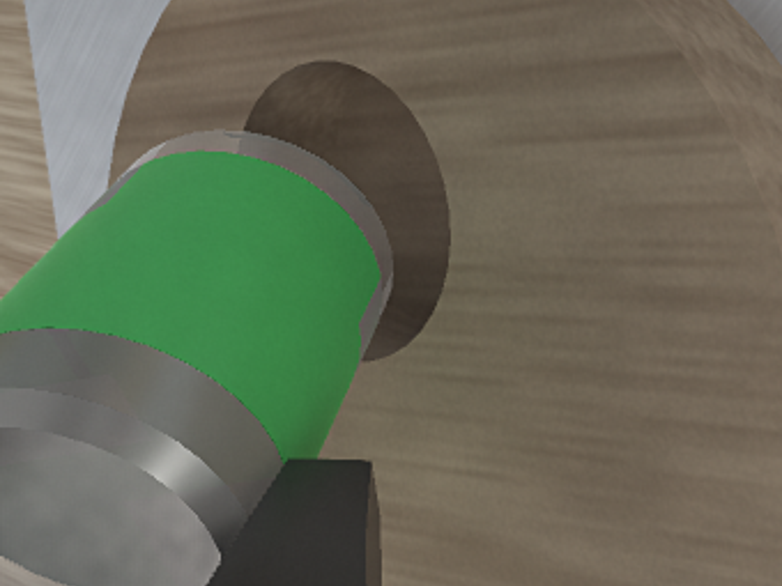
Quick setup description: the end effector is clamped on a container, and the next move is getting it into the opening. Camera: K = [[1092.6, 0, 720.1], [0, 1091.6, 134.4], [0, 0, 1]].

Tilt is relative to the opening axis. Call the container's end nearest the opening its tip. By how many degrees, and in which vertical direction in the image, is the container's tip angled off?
27° up

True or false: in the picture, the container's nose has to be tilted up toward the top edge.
False

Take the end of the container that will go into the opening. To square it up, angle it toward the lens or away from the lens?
Toward the lens

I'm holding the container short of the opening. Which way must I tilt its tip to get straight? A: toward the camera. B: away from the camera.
A

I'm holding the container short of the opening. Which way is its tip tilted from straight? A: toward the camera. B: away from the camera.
B

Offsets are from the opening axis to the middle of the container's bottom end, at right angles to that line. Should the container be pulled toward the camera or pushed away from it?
pulled

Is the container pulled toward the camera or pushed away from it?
pushed

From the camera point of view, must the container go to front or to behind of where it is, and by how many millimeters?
To front, 4.0 mm

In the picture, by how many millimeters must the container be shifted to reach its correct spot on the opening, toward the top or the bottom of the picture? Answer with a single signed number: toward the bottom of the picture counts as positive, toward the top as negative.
-1.5 mm
